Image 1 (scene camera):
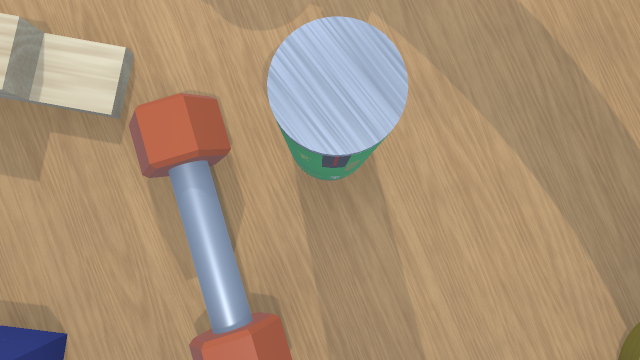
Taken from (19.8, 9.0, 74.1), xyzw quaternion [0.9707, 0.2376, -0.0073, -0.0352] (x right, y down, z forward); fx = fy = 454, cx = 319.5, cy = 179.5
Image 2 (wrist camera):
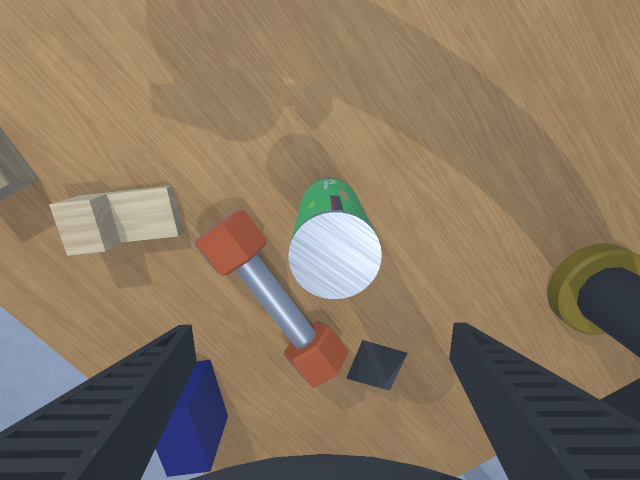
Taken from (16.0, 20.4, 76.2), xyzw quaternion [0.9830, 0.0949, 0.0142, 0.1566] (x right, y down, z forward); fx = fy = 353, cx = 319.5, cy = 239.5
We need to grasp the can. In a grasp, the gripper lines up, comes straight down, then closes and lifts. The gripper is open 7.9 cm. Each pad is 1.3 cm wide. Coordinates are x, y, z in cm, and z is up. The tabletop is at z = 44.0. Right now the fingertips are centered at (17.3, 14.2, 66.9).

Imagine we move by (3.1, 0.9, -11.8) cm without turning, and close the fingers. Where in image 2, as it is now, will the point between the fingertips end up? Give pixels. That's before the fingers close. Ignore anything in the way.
(373, 228)

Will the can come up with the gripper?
No

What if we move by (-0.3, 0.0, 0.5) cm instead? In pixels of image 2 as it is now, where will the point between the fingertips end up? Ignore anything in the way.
(314, 350)

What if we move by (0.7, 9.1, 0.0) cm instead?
(429, 13)

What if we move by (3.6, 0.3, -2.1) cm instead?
(420, 317)

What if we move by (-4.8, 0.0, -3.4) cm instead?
(202, 271)

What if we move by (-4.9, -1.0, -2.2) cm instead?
(184, 309)

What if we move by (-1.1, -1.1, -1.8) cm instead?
(287, 334)
